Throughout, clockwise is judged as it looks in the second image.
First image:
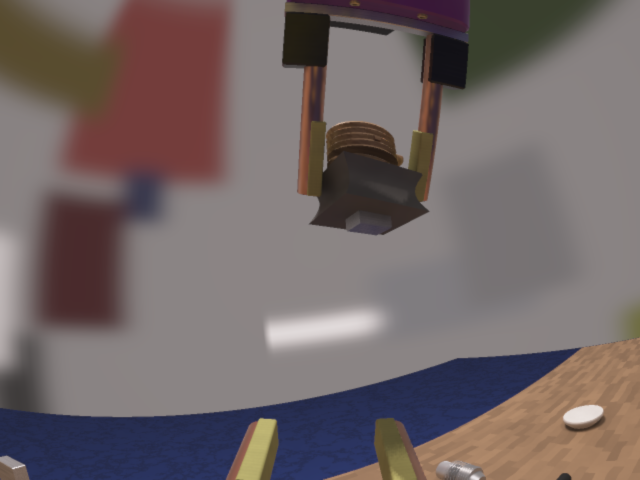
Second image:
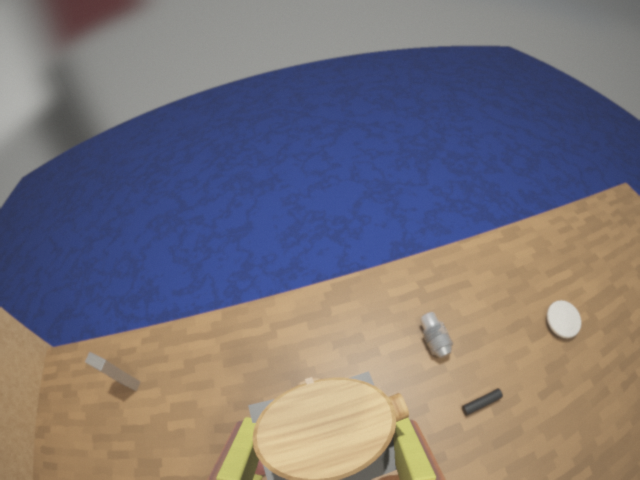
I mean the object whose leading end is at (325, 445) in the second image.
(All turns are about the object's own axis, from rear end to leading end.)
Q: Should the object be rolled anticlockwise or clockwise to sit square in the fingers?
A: clockwise
